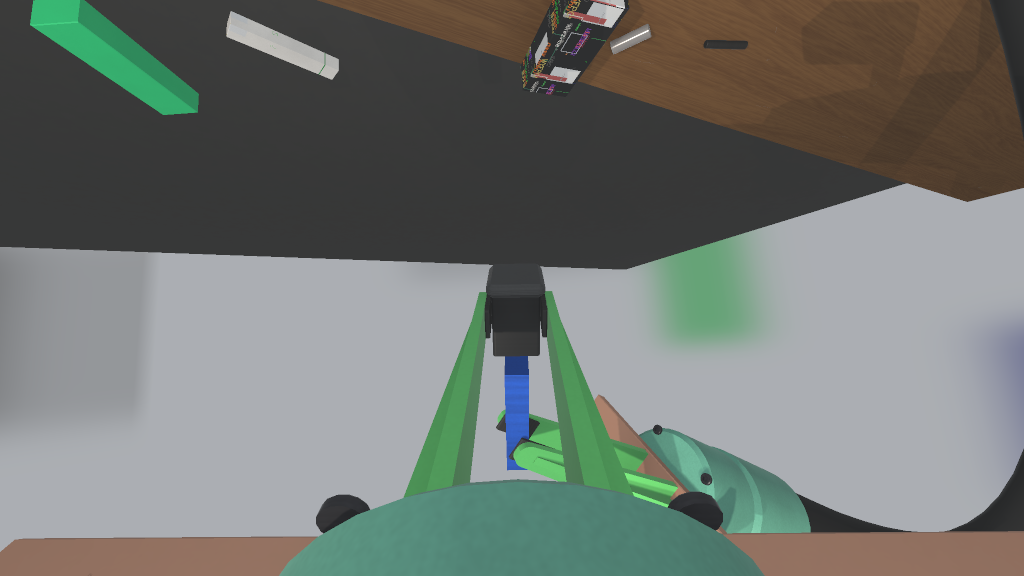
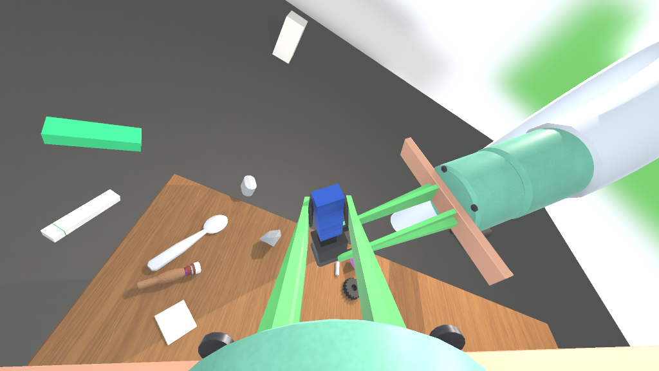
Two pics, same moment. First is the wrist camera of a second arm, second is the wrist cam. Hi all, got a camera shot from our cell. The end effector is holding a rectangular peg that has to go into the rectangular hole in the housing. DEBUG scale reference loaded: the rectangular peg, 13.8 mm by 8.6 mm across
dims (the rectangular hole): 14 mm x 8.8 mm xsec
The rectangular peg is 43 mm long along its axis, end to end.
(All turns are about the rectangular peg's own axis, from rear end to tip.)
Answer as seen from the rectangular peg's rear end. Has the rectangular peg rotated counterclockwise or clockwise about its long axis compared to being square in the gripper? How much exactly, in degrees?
Counterclockwise, 18.9°
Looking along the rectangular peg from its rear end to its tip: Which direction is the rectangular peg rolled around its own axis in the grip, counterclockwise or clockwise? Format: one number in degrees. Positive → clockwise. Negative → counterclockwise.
-18.9
